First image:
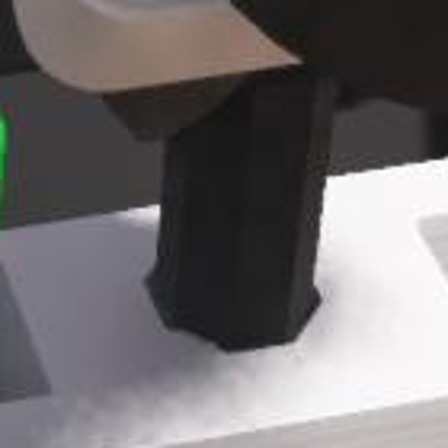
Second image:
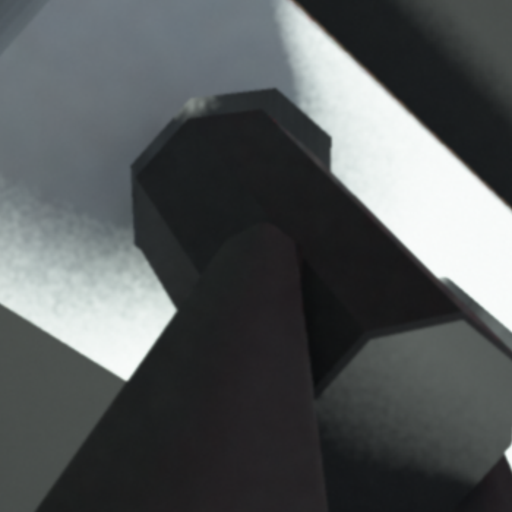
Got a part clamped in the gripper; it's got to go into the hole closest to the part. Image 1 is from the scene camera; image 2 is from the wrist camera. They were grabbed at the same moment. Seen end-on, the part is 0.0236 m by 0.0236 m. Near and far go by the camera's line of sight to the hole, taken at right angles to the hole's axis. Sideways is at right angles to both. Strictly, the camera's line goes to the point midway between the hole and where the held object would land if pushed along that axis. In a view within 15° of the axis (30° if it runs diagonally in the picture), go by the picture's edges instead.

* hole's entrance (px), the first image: [232, 290]
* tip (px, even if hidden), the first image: [232, 296]
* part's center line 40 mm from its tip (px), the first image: [251, 106]
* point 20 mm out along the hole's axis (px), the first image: [242, 199]
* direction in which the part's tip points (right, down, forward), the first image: [0.01, 0.83, 0.56]
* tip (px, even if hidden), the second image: [224, 196]
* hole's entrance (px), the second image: [234, 190]
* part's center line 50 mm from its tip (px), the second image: [390, 406]
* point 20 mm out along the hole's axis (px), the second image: [290, 259]
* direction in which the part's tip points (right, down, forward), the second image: [-0.41, -0.39, 0.83]
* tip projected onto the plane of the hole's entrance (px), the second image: [224, 195]
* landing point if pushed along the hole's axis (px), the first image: [231, 297]
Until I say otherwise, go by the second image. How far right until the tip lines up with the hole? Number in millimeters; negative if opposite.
+1.5
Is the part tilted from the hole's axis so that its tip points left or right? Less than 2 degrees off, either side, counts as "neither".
neither
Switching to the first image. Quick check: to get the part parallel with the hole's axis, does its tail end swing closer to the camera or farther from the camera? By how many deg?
0 degrees
